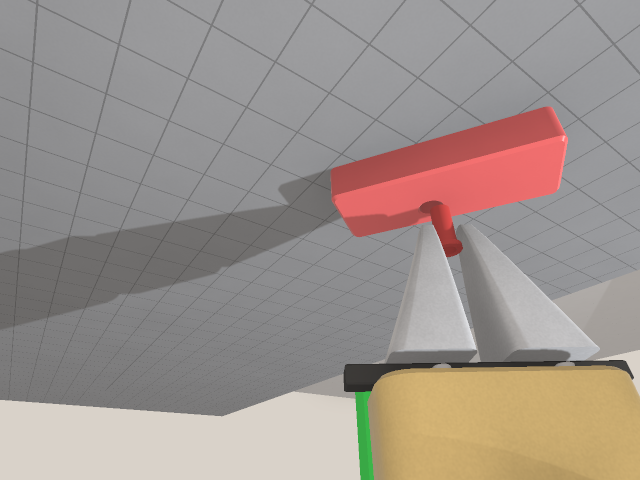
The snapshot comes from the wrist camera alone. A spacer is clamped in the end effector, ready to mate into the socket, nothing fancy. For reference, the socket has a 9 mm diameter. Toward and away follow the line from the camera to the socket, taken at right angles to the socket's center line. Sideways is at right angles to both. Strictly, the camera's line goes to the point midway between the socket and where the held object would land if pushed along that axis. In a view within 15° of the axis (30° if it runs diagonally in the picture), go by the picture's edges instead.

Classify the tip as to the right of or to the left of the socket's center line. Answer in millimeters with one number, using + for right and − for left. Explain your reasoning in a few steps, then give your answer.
Tip at (439, 210), socket at (430, 208)
Gap along the axis ≈ 1.1 mm
Pushed straight in, it lands at (439, 208)
Its miss has a component of 8.1 px right
Scale that way ≈ 2.55 px/mm
Offset = 8.1 / 2.55 = 3.2 mm
Answer: 3.2
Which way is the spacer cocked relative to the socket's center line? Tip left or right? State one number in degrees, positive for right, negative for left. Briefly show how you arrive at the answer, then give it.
Tip at (439, 210)
10 mm back along its center line: (444, 230)
If it were straight, that would be at (444, 230)
The difference has a component of 0.0 px left
At about 2.65 px/mm, that's 0.0 / 2.65 = 0.0 mm
Its back end leans asin(0.0 / 10) = 0° that way
Answer: 0
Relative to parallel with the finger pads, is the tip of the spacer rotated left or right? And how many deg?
0°
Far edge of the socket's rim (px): (432, 214)
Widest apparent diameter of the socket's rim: 23 px
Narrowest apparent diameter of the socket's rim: 12 px
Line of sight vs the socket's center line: 55°
